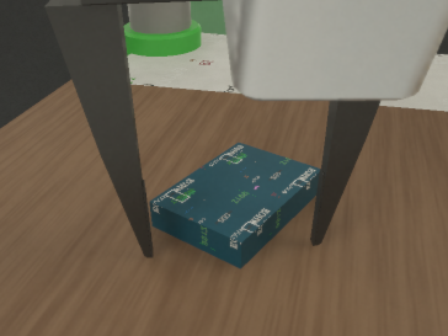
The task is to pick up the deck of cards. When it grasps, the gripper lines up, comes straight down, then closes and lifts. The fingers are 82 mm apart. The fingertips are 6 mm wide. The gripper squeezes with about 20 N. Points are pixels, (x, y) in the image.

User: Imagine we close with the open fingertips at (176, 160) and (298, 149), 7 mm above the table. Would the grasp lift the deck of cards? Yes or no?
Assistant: No
